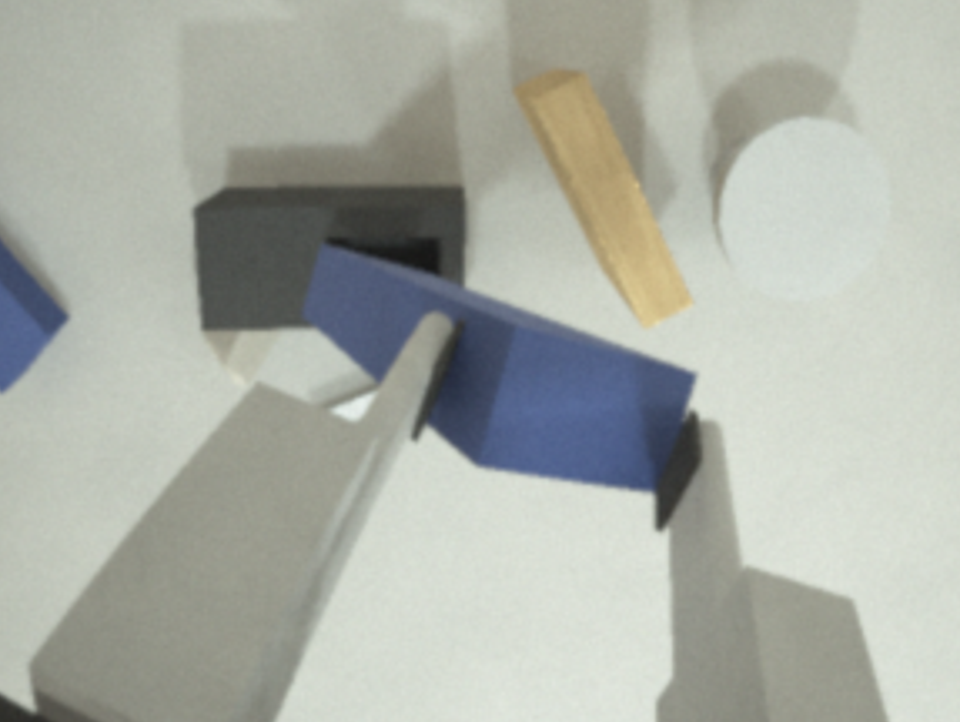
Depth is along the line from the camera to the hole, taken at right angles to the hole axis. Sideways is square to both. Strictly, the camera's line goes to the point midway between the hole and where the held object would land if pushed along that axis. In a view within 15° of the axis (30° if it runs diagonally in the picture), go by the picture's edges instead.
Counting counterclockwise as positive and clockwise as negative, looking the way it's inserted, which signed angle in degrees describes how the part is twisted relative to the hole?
-18°
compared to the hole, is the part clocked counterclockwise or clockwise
clockwise
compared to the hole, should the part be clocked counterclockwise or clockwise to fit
counterclockwise
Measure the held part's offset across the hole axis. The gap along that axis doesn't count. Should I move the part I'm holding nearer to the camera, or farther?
I should move it nearer.
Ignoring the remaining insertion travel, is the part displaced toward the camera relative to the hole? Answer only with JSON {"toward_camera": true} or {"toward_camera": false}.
{"toward_camera": false}
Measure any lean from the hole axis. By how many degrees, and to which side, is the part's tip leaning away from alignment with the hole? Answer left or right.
17 degrees, left
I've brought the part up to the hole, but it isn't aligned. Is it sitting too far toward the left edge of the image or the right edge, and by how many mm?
The left edge, 3 mm
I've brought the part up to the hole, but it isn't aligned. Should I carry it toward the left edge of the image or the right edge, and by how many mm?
The right edge, 3 mm
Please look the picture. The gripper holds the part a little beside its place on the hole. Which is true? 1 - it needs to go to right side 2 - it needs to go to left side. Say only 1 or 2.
1
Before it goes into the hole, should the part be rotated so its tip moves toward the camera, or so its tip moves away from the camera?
It should be rotated so its tip moves toward the camera.
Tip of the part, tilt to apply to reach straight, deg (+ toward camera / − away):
13°
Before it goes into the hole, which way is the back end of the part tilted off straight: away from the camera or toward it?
The back end is tilted 13° toward the camera.
